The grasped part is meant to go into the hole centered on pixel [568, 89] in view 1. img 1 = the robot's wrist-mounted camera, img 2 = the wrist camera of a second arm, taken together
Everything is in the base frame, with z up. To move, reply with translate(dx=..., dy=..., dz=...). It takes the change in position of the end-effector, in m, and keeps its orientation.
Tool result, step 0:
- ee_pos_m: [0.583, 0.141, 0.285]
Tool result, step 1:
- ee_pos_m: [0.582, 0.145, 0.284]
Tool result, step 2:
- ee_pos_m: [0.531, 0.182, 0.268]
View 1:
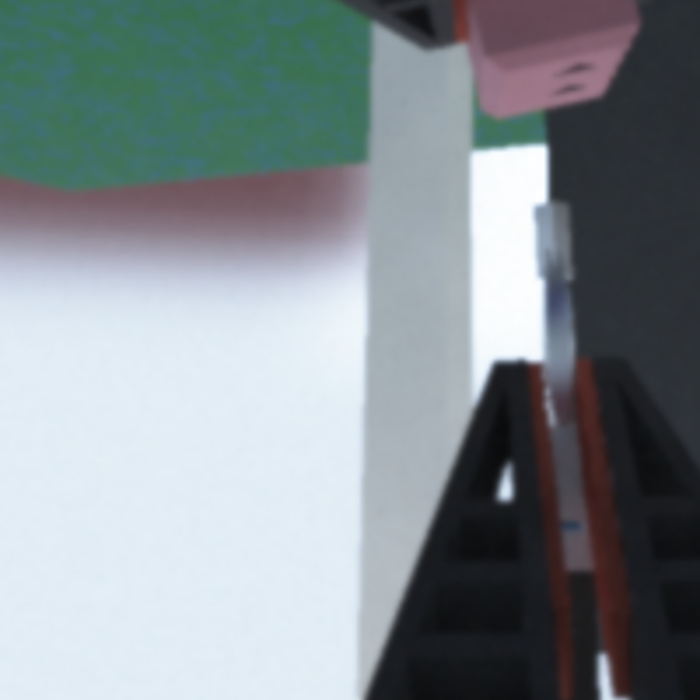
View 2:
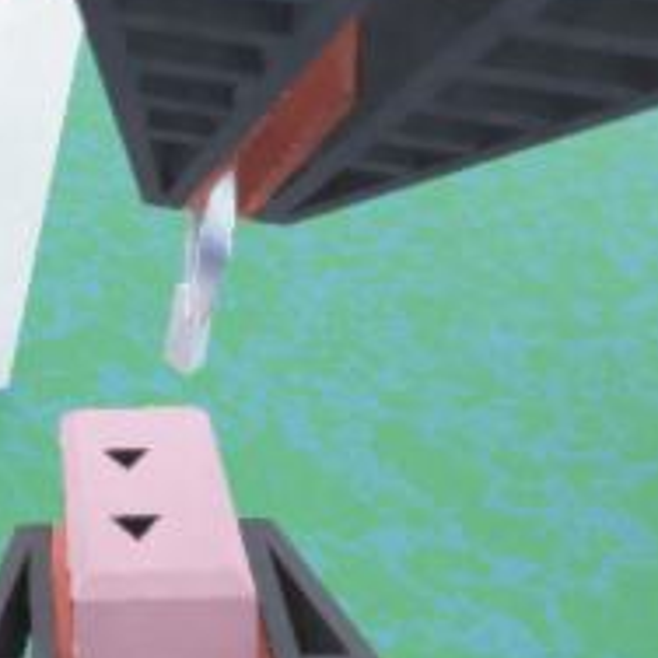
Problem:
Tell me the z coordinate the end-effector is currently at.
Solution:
0.268
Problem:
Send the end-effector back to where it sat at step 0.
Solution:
translate(dx=0.052, dy=-0.041, dz=0.017)
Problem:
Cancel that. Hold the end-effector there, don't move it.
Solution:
translate(dx=0.000, dy=0.000, dz=0.000)
